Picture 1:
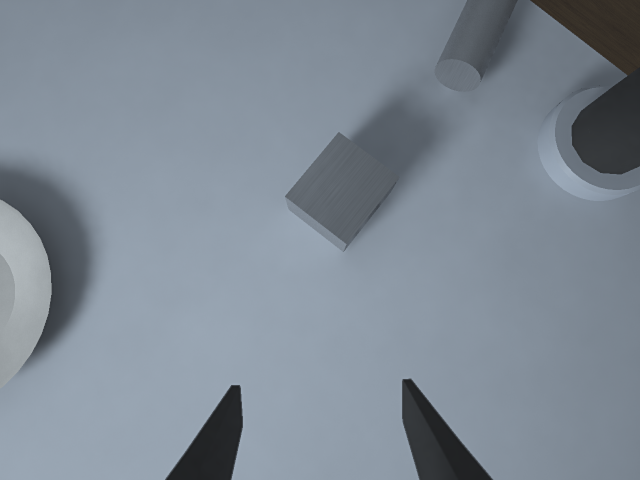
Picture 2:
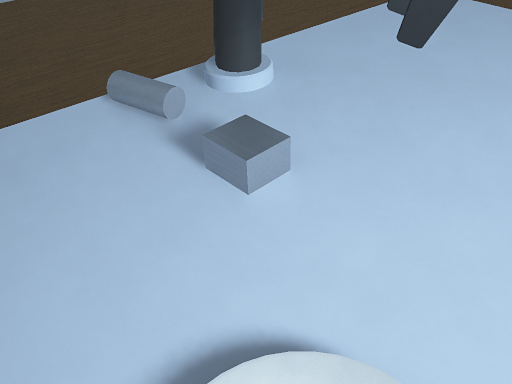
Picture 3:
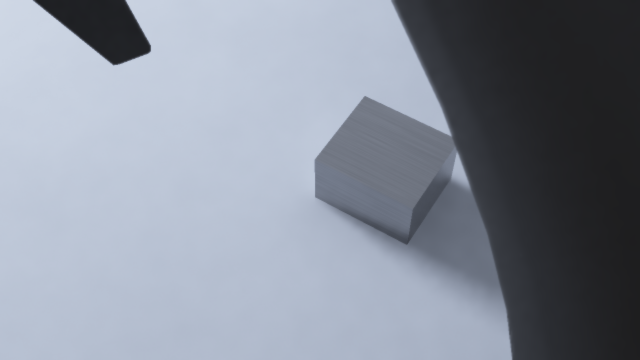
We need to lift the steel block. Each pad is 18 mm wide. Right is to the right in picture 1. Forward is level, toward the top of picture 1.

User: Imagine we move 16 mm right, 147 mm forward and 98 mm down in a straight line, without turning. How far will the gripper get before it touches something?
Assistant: All the way
